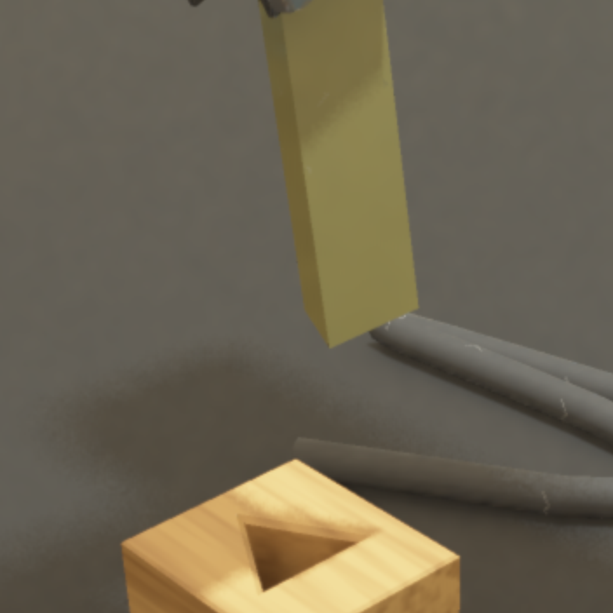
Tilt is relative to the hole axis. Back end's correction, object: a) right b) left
a

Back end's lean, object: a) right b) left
b

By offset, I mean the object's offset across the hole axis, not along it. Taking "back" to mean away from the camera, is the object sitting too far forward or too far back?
too far back

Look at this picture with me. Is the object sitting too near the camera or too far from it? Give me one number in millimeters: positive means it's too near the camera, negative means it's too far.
-2.2 mm

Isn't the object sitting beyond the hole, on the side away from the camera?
Yes

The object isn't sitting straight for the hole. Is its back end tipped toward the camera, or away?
Away

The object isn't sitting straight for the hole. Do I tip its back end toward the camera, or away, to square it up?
Toward

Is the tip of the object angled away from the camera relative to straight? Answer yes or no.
no

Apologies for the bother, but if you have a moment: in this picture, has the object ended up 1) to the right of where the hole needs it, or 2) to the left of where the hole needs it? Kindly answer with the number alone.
1
